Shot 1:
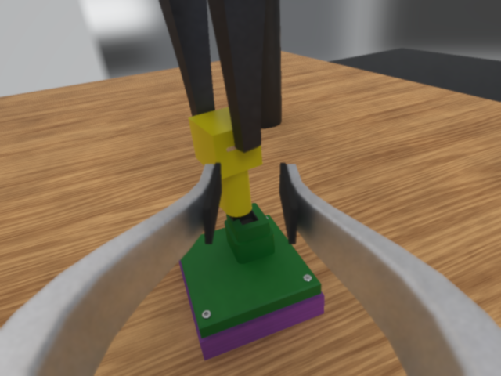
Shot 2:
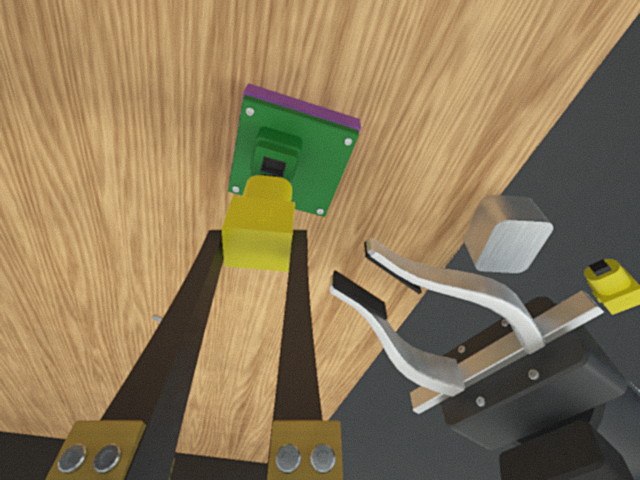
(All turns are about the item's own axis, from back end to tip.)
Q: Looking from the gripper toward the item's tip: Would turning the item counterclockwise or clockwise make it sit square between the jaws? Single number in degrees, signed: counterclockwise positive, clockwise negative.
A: 7
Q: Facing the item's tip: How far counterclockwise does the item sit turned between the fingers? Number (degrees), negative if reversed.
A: 7
